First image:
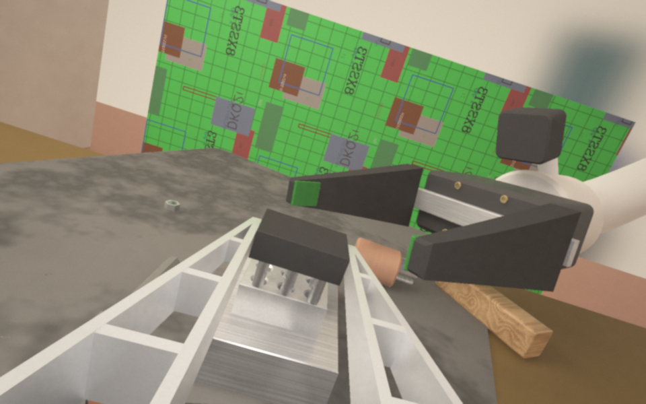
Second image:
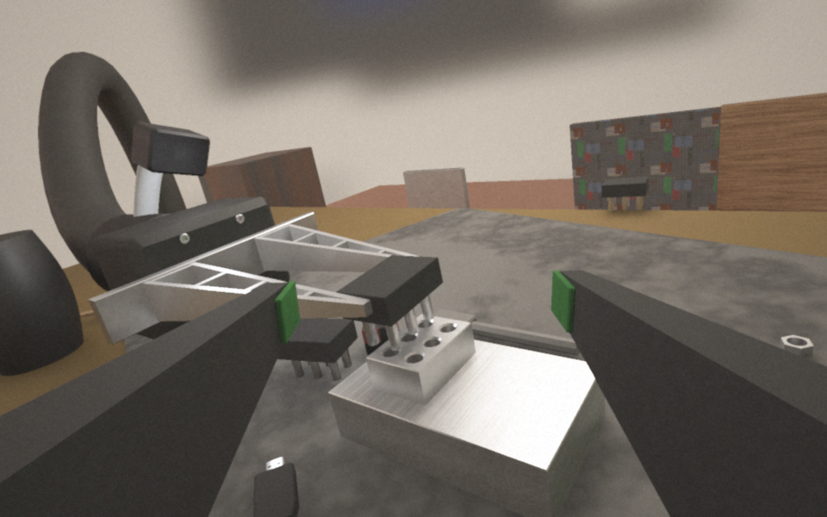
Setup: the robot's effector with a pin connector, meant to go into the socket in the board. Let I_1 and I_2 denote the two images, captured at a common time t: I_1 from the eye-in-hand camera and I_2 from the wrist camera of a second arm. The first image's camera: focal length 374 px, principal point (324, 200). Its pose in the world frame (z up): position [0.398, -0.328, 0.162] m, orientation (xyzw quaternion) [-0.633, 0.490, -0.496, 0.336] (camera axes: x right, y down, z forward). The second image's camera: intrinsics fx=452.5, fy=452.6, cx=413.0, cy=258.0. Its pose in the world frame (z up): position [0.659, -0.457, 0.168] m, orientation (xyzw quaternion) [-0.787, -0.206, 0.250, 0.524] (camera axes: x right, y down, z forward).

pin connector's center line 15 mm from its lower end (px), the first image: (297, 255)
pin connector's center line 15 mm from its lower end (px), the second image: (394, 298)
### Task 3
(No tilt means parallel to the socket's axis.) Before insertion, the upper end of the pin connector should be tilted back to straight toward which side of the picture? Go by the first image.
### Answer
Left
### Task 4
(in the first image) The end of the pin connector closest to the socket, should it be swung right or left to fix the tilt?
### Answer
It should be swung right.
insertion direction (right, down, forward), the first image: [-0.30, 0.91, 0.28]
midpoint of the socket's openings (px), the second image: (420, 339)
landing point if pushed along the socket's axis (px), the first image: (284, 290)
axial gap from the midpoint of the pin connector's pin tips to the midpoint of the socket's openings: 2.8 mm
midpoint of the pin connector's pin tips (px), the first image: (286, 285)
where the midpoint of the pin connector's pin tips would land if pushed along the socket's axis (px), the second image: (403, 335)
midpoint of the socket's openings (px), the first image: (287, 280)
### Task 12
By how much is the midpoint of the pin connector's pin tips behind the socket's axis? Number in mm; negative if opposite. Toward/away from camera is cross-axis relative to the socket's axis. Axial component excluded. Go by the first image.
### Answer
-9.0
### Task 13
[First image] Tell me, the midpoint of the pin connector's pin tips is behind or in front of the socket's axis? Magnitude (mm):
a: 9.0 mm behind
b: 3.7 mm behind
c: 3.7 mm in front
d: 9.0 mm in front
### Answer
d
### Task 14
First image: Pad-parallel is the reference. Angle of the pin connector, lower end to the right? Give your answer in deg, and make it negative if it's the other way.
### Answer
-2.0
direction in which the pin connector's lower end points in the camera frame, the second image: [0.21, 0.92, 0.34]
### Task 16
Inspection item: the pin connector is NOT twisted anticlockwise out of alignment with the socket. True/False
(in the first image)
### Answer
False
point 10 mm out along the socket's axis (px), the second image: (415, 317)
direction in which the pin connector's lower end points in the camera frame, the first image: [-0.33, 0.90, 0.29]
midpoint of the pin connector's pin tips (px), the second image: (402, 329)
